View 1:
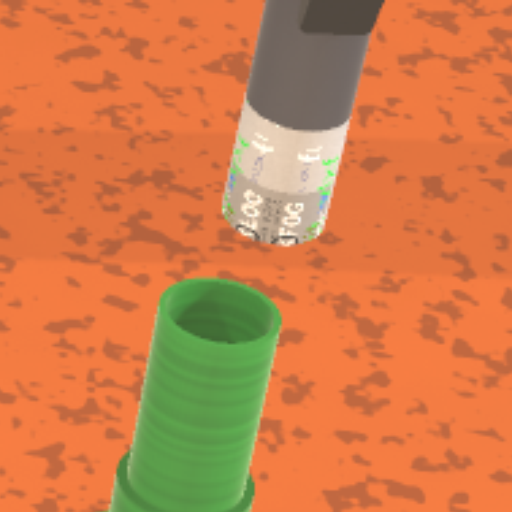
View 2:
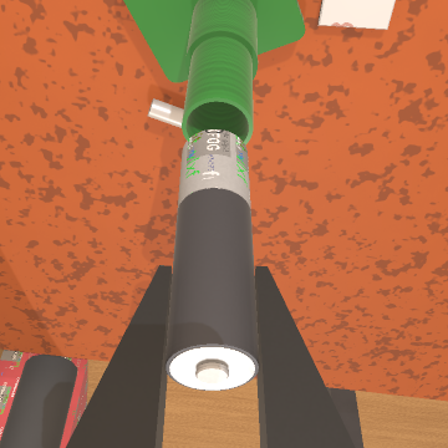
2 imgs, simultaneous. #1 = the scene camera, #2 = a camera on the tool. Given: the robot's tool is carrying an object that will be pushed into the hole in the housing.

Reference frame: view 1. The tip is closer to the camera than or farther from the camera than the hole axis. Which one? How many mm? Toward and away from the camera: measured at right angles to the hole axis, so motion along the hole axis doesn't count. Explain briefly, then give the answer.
View 1: tip at [272, 216], hole at [220, 312]
View 2: tip at [214, 154], hole at [217, 128]
Let g be the gap along the axis, d the offset away from view 1's camera, and s the offset to the right in view 1
s ≈ 5.7 mm
In view 1 it looks 18.0 mm out along the axis: 0.84 g + 0.54 d = 18.0
In view 2 it looks -0.2 mm across the axis (right is positive): -0.96 d + 0.27 s = -0.2
Solving: g = 20.3 mm, d = 1.8 mm
=> farther, 1.8 mm
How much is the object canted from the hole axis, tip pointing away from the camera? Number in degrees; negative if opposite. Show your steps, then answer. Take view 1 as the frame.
Tip at [272, 216]
30 mm back along its center line: [306, 67]
If it were straight, that would be at [305, 64]
The difference has a component of 2.8 px closer to the camera
At about 2.82 px/mm, that's 2.8 / 2.82 = 1.0 mm
Its rear end leans asin(1.0 / 30) = 2° that way, so its tip points farther from the camera
=> 2
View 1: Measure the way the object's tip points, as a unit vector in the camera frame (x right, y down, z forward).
[-0.11, 0.73, 0.67]
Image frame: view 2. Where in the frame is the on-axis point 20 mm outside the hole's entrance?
[214, 170]
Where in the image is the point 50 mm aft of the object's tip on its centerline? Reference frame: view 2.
[213, 304]
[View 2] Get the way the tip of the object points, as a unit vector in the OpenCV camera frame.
[-0.01, -0.69, 0.72]
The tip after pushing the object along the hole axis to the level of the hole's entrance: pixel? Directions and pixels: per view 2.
[217, 112]
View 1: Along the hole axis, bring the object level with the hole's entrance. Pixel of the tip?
[252, 312]
